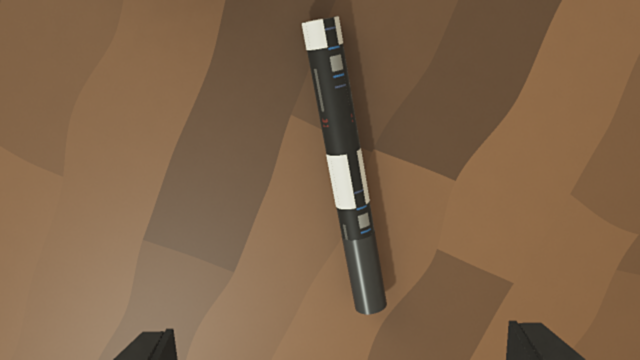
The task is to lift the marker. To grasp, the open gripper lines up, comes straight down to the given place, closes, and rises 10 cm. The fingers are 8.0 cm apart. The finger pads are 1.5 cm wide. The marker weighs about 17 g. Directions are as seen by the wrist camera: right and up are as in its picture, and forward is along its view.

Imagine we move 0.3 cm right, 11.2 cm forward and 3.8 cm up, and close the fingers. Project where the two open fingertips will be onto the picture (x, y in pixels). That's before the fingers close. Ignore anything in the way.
(247, 190) and (427, 185)

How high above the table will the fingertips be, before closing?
2.0 cm

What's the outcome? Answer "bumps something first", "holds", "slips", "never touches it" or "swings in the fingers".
never touches it

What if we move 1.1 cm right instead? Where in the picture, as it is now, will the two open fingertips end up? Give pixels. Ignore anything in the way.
(222, 353) and (551, 346)
